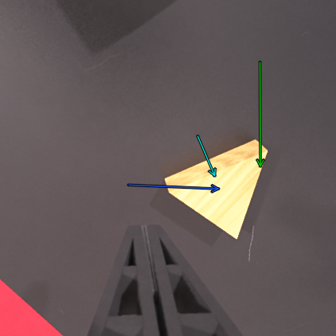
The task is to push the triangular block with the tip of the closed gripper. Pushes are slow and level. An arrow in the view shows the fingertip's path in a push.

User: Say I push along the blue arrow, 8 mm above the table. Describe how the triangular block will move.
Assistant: It slides along with almost no turn.
